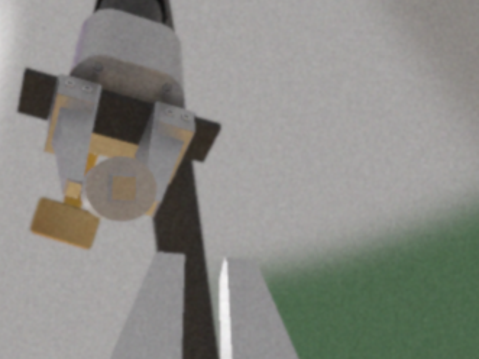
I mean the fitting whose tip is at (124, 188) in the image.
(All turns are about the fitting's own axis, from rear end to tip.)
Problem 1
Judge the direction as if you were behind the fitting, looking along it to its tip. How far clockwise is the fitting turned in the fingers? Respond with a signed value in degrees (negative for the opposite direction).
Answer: +12
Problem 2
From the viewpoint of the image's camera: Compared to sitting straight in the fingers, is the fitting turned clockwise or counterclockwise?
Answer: Counterclockwise
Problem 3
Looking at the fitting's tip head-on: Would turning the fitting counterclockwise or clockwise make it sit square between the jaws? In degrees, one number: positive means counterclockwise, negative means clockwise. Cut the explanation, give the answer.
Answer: -12
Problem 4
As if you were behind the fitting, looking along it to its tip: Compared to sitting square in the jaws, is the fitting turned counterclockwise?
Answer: No
